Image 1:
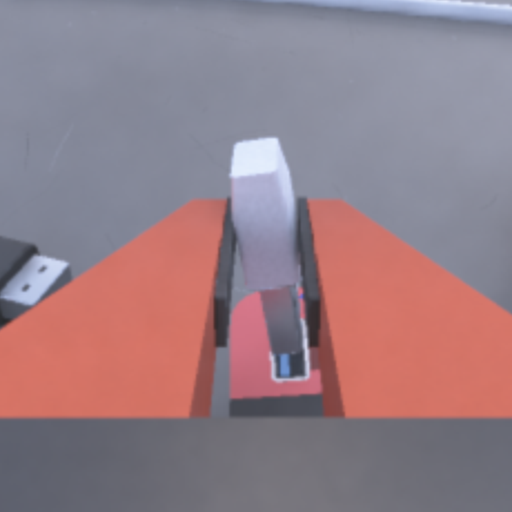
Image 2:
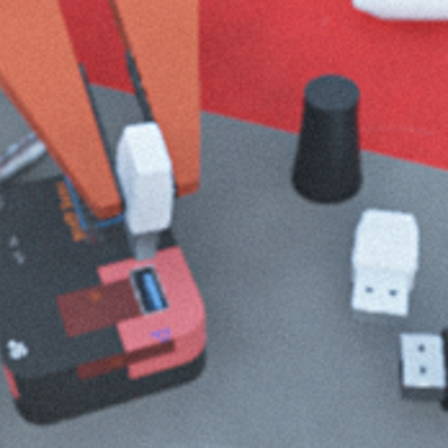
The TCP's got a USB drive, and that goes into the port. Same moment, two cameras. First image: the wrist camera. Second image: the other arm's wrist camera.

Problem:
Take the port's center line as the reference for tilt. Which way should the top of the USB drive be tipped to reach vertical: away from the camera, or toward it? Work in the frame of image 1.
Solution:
toward
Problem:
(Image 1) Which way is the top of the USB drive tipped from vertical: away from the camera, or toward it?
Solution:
away
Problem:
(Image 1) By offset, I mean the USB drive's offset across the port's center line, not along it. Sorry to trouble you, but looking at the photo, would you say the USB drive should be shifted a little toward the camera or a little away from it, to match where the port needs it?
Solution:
away
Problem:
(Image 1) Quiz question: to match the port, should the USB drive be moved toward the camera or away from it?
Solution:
Away from it
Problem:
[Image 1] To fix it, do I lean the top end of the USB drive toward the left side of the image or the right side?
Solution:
Right side
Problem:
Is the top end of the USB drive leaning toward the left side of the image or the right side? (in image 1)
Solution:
Left side
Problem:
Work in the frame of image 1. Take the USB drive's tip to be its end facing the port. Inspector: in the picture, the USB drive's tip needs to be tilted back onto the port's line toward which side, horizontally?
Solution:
Left
